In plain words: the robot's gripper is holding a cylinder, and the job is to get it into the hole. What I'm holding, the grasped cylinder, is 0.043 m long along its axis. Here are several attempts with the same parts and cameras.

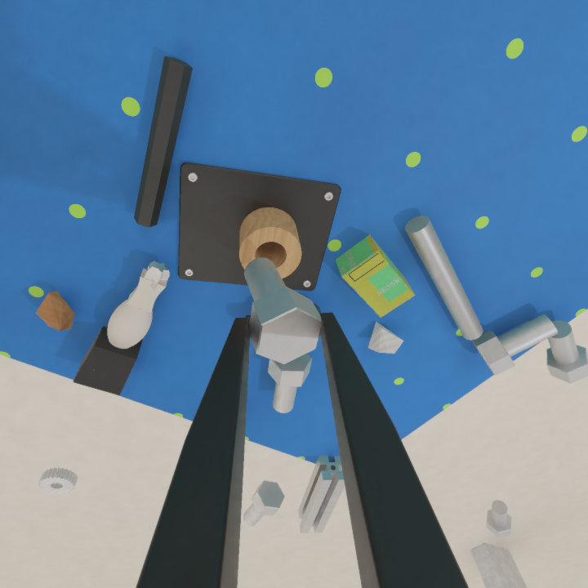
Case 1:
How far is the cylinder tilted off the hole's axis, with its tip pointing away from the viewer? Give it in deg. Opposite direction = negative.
0
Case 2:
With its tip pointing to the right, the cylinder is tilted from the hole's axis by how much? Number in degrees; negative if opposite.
-12
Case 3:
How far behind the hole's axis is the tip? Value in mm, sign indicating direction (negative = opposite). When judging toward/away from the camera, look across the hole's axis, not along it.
0
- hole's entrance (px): (270, 255)
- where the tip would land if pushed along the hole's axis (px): (259, 256)

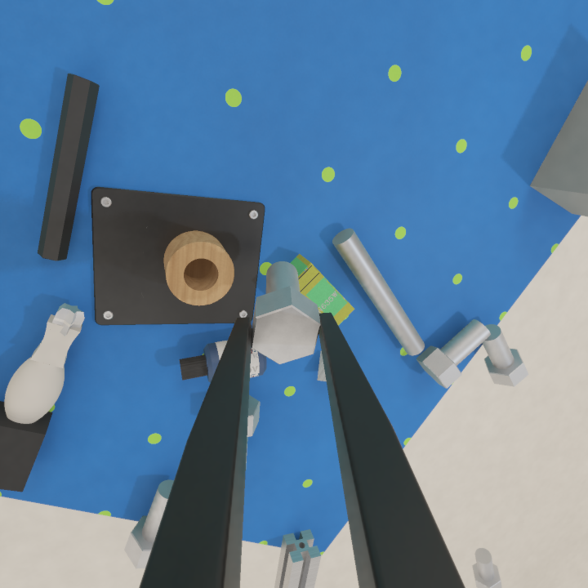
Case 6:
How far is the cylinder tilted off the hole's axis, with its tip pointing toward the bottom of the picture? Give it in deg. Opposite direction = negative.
-9
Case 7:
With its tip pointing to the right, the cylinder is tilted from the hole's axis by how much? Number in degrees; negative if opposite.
16
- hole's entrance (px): (201, 274)
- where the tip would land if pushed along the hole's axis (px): (278, 271)

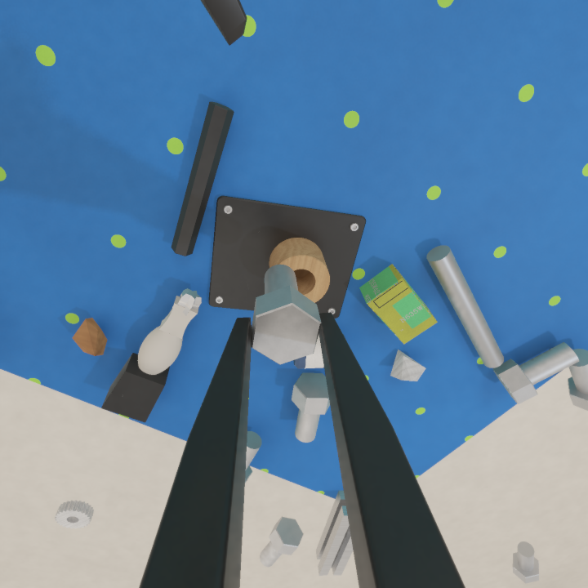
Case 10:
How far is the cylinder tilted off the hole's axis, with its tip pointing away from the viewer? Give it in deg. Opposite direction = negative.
3
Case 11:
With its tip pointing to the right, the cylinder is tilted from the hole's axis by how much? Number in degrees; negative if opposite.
0
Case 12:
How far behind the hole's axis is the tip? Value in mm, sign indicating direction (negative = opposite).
-10
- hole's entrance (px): (300, 282)
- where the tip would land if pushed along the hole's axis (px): (278, 267)

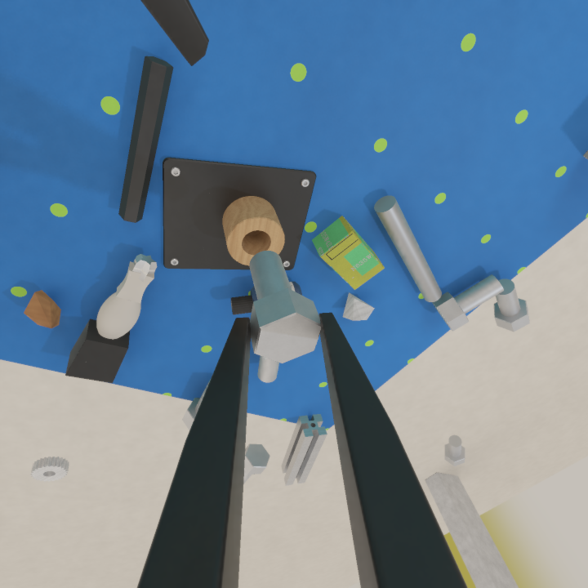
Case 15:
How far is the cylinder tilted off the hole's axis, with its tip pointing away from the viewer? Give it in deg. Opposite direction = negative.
0
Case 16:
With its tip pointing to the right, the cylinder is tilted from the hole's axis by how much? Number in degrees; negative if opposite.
0
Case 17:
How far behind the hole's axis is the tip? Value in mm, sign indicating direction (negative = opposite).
-7
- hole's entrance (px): (256, 243)
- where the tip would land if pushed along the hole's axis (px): (255, 230)

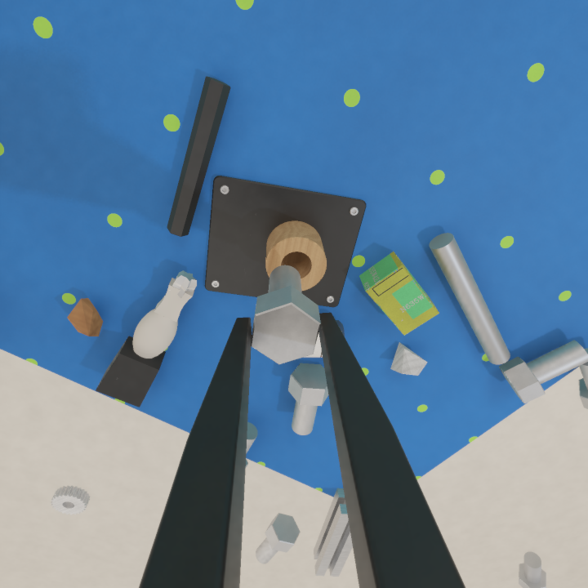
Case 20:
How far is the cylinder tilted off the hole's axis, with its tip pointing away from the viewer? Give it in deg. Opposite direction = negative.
3
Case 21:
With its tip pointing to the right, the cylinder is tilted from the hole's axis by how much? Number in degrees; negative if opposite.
1
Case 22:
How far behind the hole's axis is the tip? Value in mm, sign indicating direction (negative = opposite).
0
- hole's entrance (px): (296, 265)
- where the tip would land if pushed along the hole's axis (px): (284, 267)

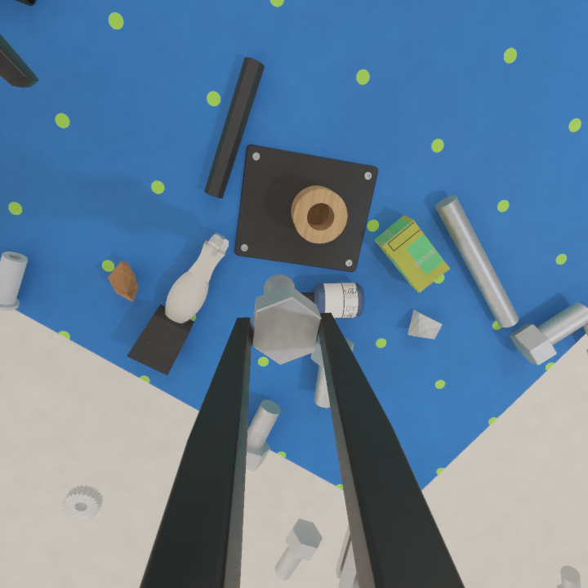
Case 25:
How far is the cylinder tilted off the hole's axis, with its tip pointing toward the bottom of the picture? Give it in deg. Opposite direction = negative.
0
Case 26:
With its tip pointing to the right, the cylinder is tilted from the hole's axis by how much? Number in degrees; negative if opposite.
-1
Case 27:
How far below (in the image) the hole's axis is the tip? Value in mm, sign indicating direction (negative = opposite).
25
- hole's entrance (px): (320, 217)
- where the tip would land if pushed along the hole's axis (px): (276, 264)

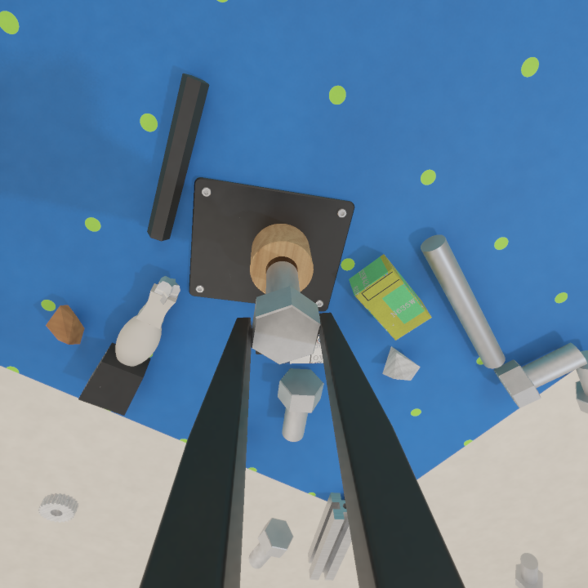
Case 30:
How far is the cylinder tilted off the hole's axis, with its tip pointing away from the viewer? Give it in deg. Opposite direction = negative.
0
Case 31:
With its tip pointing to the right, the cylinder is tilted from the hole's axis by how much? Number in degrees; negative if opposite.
0
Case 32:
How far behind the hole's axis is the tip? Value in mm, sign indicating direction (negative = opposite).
0
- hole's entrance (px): (281, 270)
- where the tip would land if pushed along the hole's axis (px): (281, 270)
